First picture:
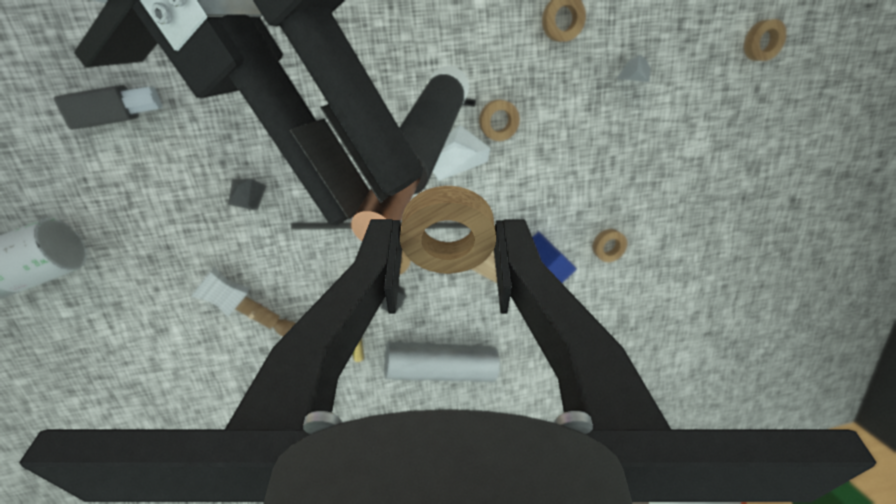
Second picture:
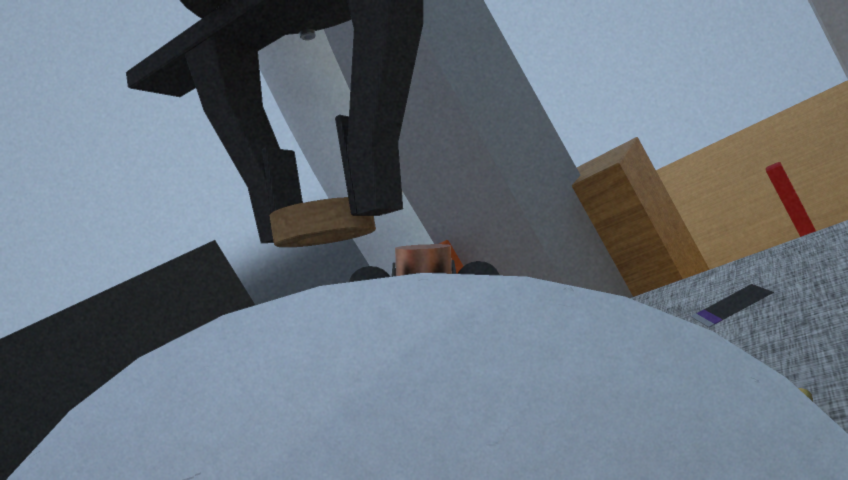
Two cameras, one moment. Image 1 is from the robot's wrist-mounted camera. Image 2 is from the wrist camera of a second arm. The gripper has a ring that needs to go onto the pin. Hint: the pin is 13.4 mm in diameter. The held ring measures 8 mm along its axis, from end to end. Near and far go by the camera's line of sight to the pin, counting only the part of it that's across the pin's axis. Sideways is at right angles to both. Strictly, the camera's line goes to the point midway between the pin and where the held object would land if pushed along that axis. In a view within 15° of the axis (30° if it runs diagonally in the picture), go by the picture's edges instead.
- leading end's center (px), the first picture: (448, 222)
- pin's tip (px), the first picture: (372, 229)
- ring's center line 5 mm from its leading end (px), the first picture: (448, 234)
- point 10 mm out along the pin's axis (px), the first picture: (361, 250)
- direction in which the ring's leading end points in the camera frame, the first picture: [0.00, -0.70, 0.72]
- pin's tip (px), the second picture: (422, 246)
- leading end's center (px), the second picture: (326, 238)
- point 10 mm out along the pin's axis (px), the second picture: (420, 204)
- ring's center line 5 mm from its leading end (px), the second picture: (322, 218)
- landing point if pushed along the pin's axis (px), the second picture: (326, 248)
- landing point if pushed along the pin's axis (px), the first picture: (449, 217)
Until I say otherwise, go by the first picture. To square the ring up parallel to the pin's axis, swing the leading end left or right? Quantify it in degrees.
right, 12 degrees
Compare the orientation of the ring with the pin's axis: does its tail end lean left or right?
right
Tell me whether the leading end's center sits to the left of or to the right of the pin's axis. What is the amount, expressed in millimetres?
right, 19 mm
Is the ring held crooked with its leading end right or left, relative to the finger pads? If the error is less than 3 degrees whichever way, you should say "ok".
ok
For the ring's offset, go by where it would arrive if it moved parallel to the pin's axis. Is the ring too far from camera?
No
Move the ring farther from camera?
Yes
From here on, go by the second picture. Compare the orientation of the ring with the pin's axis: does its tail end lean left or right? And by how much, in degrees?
left, 7 degrees
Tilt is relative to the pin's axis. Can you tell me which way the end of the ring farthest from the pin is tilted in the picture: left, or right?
Left
